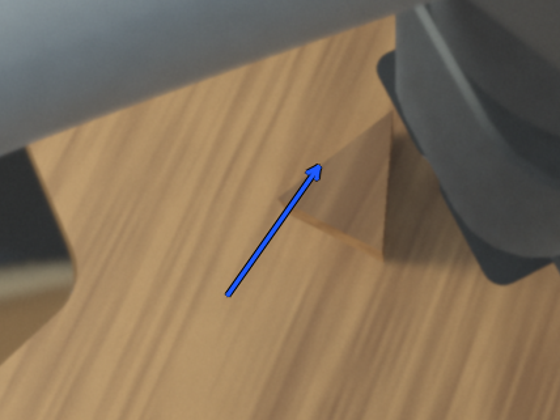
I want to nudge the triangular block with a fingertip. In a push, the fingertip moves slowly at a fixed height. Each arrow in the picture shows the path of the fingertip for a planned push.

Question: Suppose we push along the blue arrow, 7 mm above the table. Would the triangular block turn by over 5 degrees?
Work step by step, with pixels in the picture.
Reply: The push goes from (228, 294) to (318, 167).
In the picture, it goes mostly up.
The center of mass is at (353, 194).
The push's line passes left of the center of mass.
Pushing up, left of the center of mass, turns it clockwise.
Answer: Yes
